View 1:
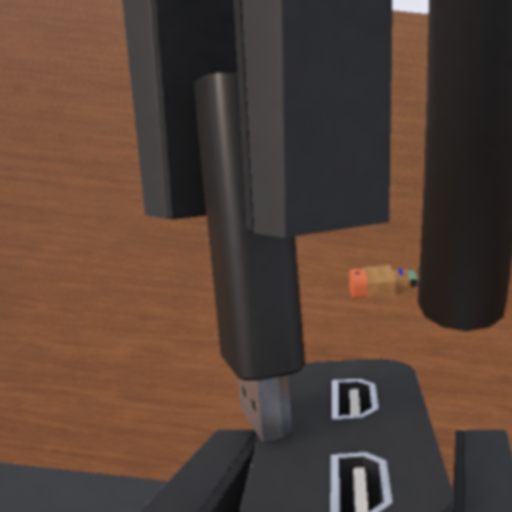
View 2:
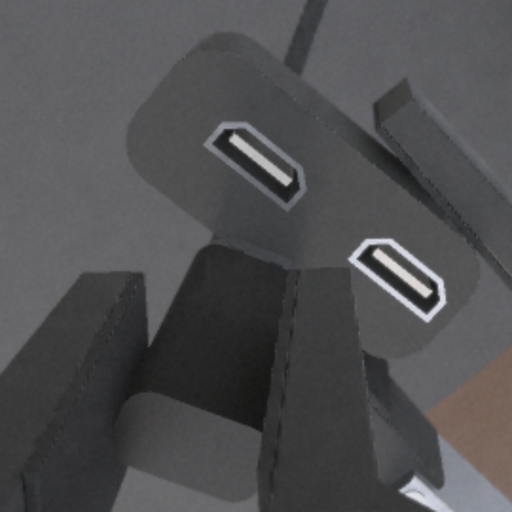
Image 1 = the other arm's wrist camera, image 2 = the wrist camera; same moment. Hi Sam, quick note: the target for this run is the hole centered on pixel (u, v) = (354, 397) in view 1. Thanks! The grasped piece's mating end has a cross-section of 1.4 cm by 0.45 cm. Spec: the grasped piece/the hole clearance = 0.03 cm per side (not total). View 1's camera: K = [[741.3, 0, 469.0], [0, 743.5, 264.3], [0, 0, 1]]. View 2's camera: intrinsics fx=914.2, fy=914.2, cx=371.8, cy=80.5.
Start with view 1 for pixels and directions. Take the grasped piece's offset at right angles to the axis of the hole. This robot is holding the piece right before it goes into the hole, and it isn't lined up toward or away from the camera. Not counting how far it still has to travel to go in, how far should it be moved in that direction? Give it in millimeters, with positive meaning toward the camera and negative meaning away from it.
-8.6 mm
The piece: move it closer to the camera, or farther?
Farther
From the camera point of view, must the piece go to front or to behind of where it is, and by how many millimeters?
To behind, 8.6 mm
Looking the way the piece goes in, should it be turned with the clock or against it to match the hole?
With it
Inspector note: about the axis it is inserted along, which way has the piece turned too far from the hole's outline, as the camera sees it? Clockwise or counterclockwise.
counterclockwise
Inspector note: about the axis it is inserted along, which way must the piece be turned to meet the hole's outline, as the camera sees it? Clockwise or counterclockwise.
clockwise
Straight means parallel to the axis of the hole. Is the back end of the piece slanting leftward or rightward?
It slants leftward.
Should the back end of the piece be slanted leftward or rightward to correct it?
It should be slanted rightward.
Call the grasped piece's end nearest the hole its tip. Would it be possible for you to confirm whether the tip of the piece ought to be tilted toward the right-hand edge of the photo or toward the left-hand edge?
It ought to be tilted toward the left-hand edge.
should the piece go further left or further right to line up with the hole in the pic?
further right
